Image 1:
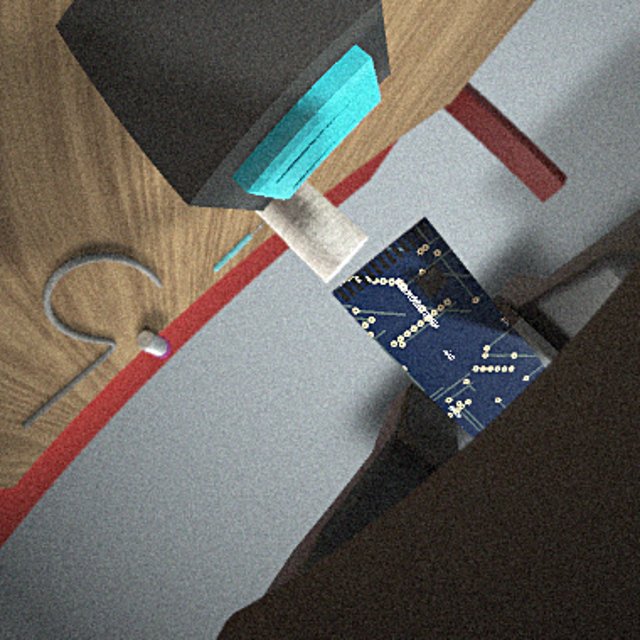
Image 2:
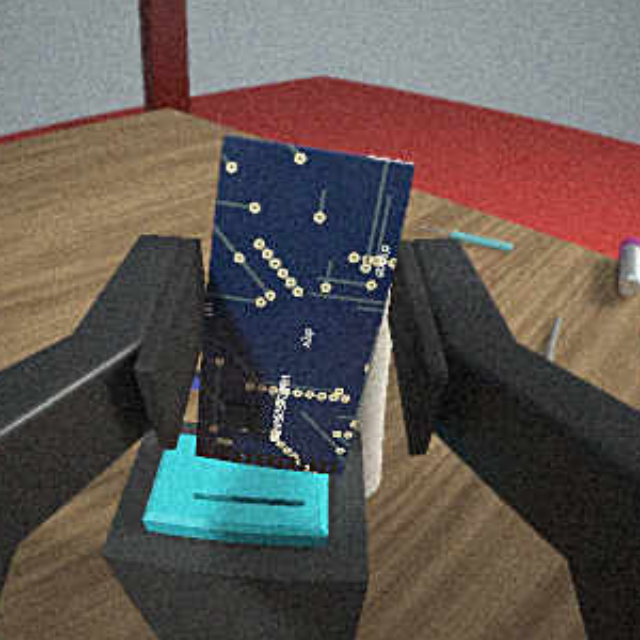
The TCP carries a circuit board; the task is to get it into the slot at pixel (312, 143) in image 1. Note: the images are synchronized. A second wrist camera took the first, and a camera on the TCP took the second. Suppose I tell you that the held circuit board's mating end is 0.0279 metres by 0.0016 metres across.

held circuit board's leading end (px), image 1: (377,254)
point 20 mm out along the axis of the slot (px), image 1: (365,193)
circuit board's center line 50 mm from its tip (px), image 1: (500,394)
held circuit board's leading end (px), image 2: (268,465)
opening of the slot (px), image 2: (247,500)
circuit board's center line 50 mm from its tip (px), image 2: (309,217)
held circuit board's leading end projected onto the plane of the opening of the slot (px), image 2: (275,545)
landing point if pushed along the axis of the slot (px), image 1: (276,158)
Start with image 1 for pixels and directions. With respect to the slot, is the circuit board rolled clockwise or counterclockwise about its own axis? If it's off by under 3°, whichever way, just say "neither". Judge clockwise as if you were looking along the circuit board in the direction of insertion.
neither
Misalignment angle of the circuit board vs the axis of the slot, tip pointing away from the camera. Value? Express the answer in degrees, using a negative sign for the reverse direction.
-9
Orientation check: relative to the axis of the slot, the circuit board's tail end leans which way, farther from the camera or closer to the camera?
farther
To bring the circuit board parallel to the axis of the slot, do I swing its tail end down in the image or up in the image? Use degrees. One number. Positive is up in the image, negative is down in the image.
8
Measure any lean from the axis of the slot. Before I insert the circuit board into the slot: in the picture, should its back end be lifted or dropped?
Lifted
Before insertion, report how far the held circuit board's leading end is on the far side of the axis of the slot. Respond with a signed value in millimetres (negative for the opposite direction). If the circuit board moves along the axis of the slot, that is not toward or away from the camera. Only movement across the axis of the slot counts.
-12.5
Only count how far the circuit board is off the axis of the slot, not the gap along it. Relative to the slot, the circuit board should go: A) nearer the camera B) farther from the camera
B
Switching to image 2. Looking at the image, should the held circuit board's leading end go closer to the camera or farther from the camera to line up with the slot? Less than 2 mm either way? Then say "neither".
farther
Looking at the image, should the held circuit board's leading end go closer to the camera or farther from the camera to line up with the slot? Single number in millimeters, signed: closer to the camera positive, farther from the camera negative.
-14.4
